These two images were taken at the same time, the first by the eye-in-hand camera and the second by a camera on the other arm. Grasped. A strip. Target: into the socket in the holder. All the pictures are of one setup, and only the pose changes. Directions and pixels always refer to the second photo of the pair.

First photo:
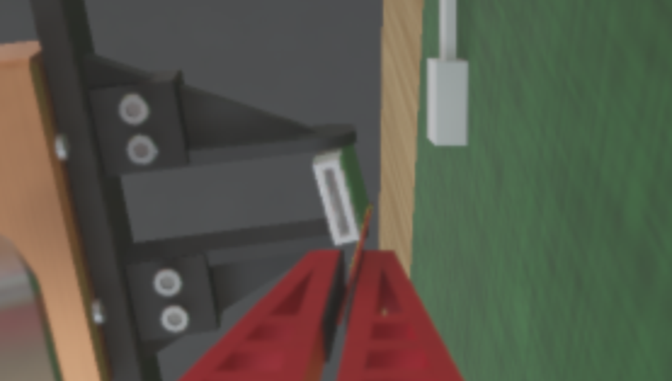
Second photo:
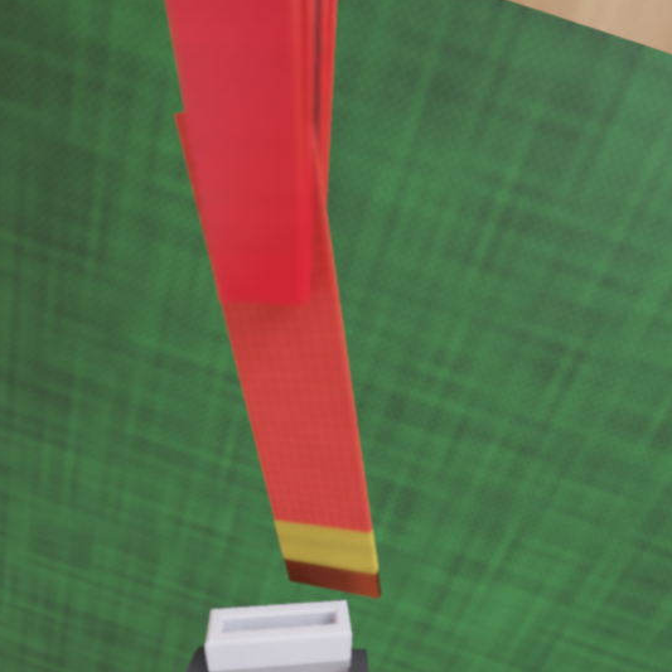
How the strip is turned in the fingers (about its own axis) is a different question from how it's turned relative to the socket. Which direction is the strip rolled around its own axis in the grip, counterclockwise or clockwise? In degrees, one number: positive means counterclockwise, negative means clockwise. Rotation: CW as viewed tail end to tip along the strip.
-17.1

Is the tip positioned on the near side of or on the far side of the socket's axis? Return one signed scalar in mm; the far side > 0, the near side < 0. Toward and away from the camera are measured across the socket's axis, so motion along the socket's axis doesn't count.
3.9

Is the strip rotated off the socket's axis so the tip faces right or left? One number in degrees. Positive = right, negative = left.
9.7

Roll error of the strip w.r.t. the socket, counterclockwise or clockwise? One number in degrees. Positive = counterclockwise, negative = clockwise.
-29.2

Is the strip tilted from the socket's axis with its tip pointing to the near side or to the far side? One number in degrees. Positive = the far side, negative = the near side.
-4.3

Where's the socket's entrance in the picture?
[279, 619]

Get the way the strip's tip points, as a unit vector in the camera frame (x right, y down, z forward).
[0.15, 0.89, 0.42]

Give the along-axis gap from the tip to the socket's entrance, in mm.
1.4

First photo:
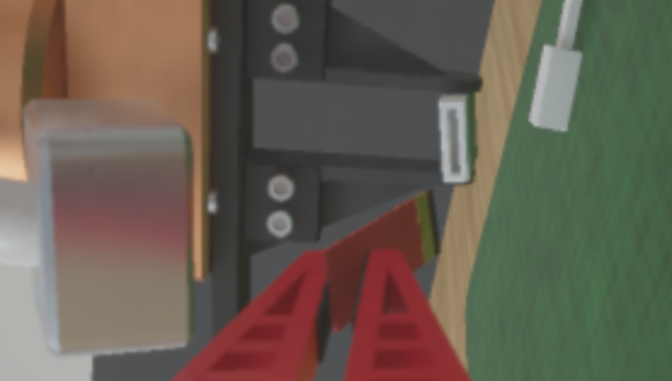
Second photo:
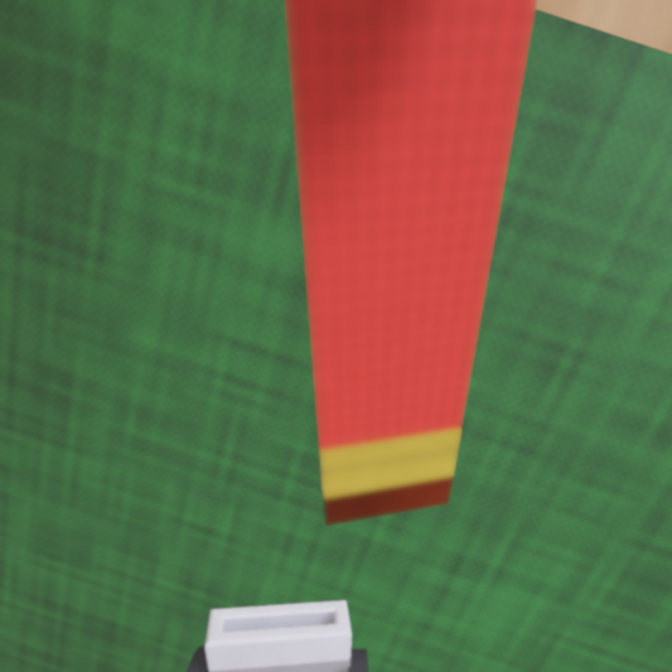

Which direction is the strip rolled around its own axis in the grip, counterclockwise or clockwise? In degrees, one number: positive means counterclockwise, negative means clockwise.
6.9

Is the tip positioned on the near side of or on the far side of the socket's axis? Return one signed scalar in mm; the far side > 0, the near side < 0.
-1.5

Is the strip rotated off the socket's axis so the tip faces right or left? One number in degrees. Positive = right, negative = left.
3.3

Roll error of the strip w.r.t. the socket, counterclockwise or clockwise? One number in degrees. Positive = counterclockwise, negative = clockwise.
5.4

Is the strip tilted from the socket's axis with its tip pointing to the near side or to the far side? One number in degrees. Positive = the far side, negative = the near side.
11.4

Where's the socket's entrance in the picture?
[279, 619]

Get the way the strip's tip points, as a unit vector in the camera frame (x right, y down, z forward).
[0.03, 0.76, 0.65]

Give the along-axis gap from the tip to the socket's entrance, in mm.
18.4

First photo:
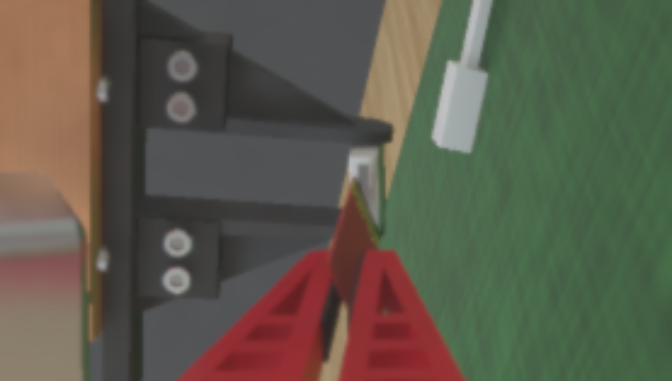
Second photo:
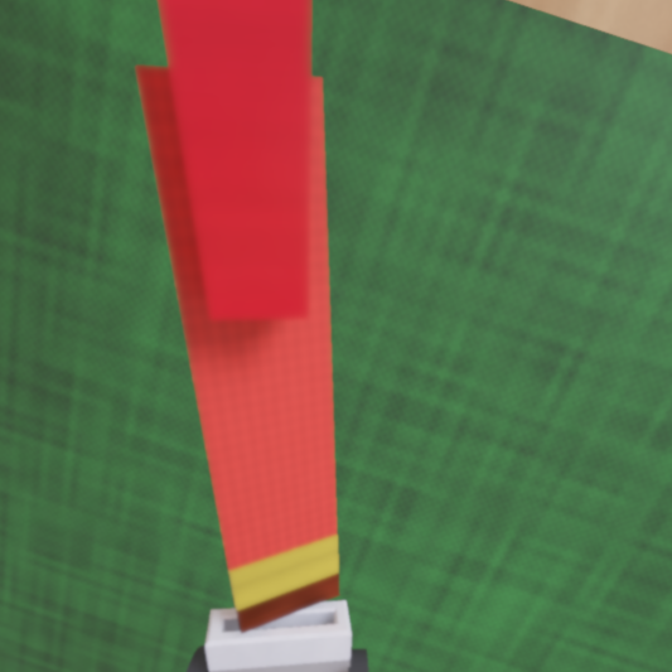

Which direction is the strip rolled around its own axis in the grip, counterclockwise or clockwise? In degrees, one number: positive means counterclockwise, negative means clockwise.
19.7

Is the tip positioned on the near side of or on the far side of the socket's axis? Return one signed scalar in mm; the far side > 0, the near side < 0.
0.4

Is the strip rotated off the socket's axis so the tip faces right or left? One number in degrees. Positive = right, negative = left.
2.9

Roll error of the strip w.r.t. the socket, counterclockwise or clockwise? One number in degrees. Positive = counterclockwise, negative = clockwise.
19.7

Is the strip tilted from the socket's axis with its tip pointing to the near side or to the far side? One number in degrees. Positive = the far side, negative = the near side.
-0.5

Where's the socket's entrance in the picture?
[279, 619]

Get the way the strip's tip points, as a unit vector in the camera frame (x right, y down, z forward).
[0.02, 0.87, 0.48]

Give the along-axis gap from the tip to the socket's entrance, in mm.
1.0

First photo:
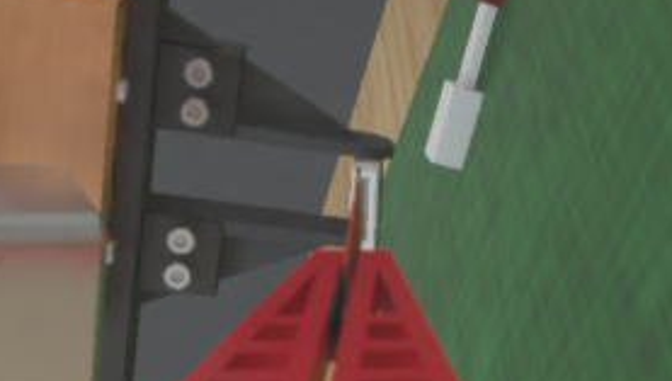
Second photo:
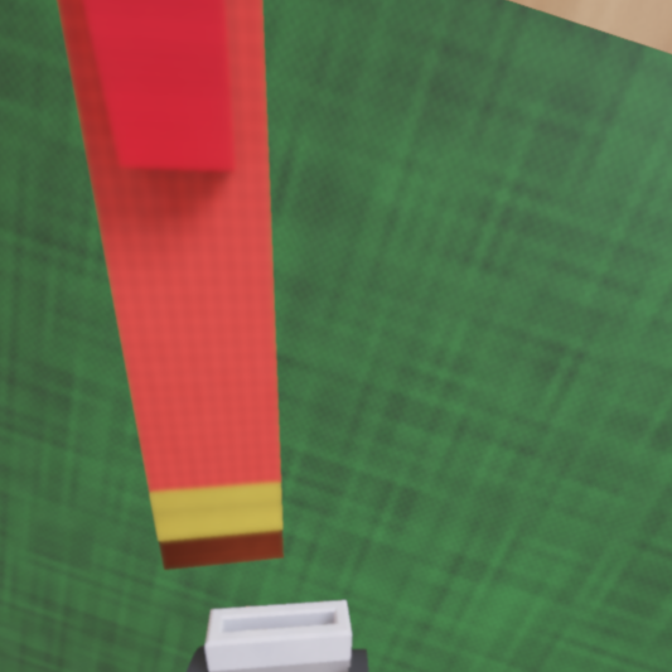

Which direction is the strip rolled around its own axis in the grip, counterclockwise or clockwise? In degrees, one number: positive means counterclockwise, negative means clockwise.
0.0

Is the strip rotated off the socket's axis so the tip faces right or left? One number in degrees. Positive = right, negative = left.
-0.3

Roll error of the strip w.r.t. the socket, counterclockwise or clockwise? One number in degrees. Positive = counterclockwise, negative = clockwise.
4.0

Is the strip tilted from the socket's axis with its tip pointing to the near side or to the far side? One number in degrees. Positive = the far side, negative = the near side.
-2.2

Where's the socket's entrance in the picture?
[279, 619]

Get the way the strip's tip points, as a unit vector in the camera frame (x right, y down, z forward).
[-0.02, 0.89, 0.45]

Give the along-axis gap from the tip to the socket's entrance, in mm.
10.4

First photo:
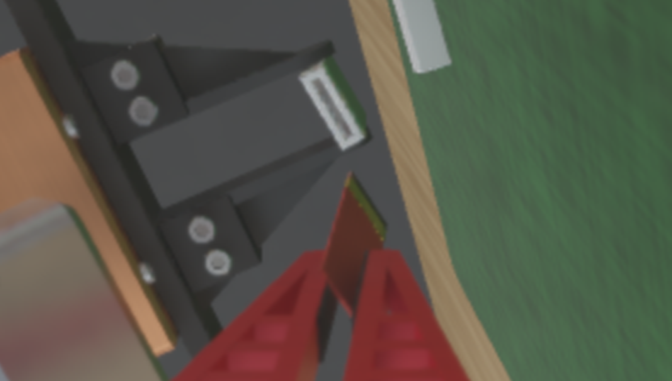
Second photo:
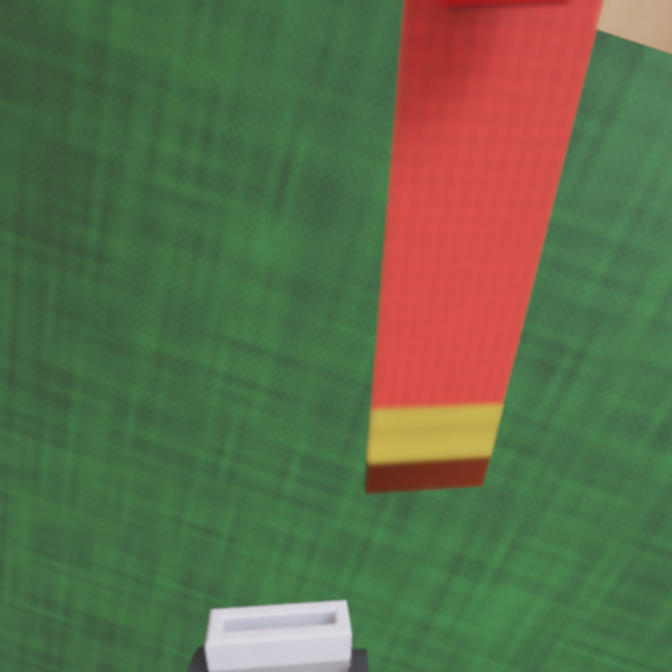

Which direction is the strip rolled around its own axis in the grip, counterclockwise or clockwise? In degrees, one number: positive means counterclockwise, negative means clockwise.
30.2

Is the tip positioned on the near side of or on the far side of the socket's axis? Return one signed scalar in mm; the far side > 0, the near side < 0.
2.1

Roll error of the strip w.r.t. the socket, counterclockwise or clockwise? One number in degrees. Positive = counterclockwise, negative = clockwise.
2.2

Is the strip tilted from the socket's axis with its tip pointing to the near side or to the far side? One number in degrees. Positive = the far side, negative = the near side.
3.5

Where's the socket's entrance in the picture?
[279, 619]

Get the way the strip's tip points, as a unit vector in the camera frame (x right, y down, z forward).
[-0.04, 0.84, 0.54]

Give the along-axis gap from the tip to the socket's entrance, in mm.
19.6

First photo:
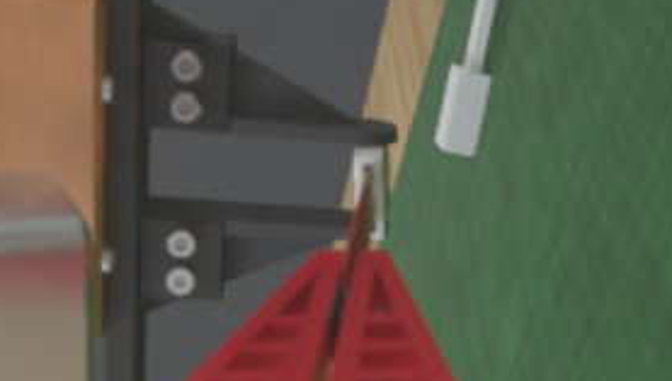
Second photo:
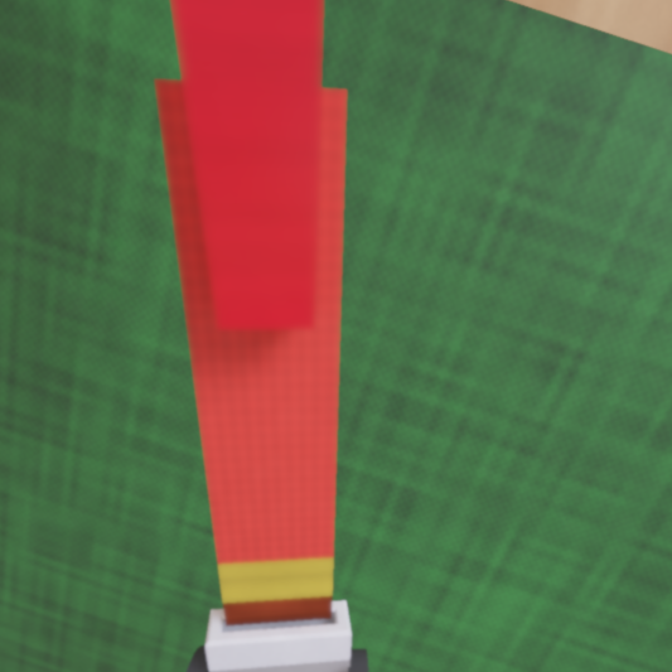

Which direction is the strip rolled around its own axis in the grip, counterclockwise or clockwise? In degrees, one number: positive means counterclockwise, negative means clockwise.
0.0

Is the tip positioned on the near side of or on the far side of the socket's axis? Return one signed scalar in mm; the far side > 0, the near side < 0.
0.0

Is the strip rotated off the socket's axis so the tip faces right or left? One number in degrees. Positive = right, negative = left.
0.0

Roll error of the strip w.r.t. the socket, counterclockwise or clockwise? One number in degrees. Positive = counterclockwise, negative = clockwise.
0.0

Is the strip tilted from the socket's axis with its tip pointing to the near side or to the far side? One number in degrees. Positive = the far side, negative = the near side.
0.0

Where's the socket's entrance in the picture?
[279, 619]

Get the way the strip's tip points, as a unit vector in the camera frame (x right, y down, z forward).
[-0.03, 0.87, 0.49]

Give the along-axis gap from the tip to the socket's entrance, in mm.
0.1
